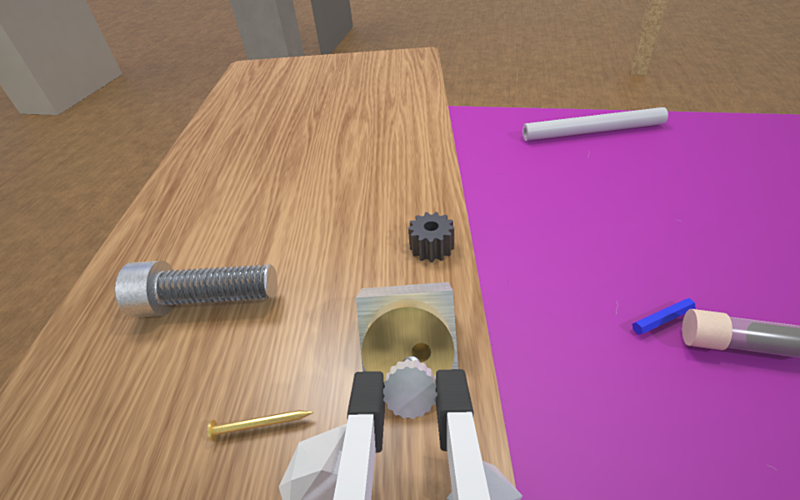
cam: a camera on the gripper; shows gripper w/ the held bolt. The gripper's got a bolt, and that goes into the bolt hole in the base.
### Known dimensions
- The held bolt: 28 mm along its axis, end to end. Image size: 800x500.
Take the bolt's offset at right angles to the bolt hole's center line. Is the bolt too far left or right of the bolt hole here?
left

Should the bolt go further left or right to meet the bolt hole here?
right

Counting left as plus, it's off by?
4.6 mm

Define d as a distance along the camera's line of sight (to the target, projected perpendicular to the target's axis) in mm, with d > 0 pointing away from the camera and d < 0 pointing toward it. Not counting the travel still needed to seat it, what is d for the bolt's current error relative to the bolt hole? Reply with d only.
1.6

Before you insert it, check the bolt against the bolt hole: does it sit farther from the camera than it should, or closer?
Farther
